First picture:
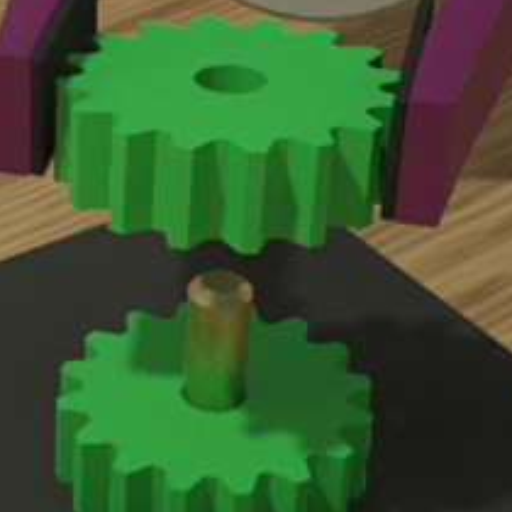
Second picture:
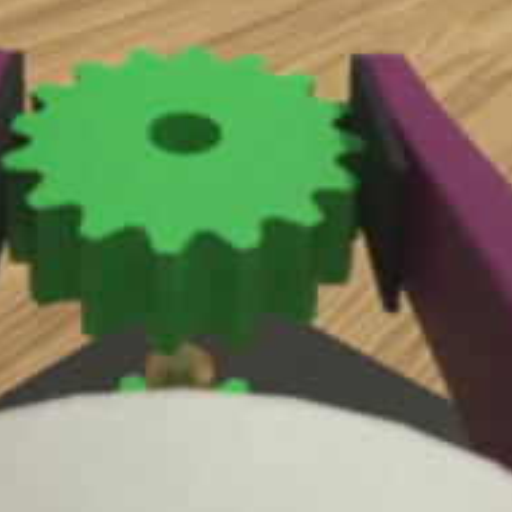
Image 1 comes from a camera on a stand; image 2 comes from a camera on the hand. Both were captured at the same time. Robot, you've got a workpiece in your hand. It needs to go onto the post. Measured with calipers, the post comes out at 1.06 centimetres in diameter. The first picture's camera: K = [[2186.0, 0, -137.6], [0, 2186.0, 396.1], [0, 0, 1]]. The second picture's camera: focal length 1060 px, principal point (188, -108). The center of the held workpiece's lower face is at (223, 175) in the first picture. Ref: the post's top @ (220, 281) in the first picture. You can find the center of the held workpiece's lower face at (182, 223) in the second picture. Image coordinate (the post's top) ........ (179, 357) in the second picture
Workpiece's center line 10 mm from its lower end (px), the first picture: (227, 116)
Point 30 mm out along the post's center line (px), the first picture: (230, 124)
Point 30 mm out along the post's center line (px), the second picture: (181, 183)
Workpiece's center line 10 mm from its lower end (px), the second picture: (183, 168)
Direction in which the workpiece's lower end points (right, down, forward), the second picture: [-0.02, 0.94, 0.35]
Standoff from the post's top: 22 mm
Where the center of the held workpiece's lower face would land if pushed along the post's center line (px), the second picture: (181, 348)
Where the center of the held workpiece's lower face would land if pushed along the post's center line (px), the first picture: (216, 288)
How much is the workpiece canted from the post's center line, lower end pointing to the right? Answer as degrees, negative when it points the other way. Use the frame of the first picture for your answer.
-1
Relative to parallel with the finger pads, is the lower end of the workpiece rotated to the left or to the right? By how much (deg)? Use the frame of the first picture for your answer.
0°
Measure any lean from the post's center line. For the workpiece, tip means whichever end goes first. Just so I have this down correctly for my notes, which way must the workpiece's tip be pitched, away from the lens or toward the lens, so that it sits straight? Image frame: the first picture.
Away
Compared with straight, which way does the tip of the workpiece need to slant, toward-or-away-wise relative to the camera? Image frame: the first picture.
Away from the camera
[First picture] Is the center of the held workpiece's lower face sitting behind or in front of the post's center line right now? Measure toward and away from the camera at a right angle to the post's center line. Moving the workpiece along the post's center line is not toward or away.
In front
